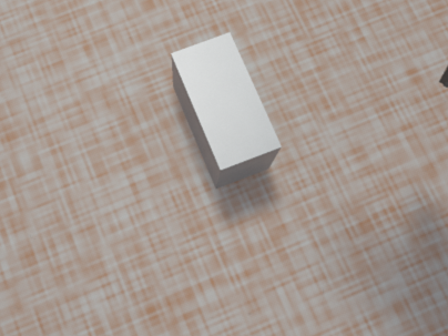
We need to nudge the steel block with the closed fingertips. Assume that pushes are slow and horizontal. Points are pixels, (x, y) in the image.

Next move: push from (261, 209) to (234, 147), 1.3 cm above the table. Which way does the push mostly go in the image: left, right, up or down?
up

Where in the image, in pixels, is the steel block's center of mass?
(222, 114)

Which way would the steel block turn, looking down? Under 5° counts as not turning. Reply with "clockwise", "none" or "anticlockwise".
none
